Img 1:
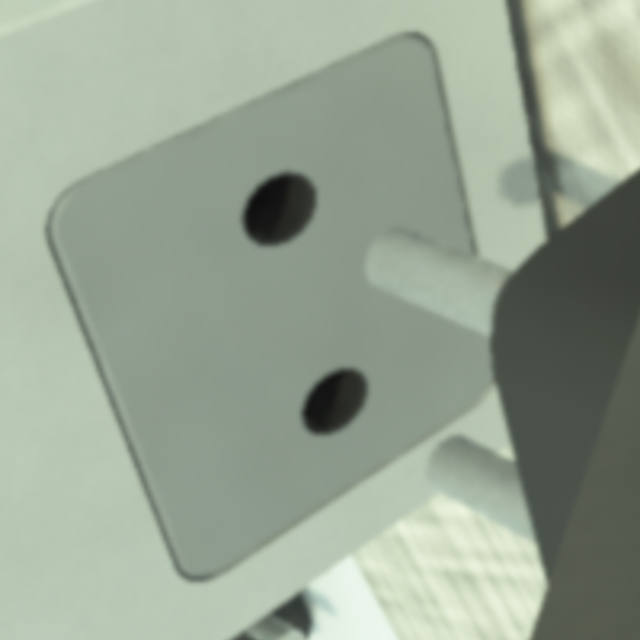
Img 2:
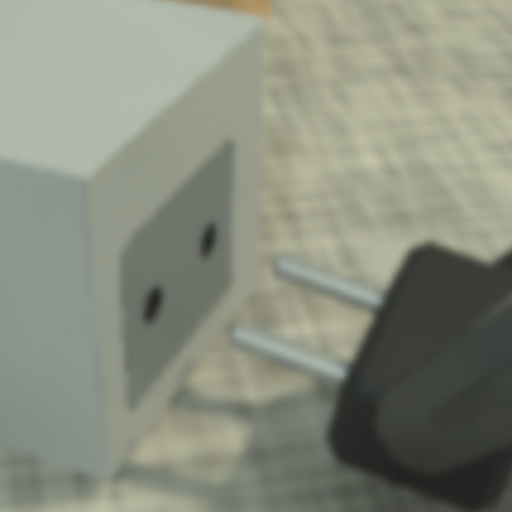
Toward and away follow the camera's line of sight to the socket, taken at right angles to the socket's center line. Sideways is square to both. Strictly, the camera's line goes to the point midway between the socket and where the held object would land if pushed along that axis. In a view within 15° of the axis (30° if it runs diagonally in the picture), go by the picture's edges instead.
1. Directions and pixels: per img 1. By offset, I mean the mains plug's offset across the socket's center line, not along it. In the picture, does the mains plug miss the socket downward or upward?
It misses upward in the picture.

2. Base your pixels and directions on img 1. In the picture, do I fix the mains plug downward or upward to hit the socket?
Fix it downward in the picture.

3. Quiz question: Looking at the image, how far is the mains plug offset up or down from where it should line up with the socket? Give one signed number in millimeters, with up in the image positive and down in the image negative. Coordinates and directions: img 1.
+1.9 mm

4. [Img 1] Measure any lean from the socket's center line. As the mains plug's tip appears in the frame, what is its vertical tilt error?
Tip tilted down

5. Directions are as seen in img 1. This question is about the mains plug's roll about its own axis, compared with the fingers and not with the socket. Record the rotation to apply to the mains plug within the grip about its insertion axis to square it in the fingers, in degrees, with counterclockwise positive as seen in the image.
-12°

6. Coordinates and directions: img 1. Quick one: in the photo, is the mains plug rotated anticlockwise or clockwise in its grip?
It's rotated anticlockwise in its grip.

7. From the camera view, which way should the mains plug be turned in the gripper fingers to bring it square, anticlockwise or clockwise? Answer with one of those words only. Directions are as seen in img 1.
clockwise
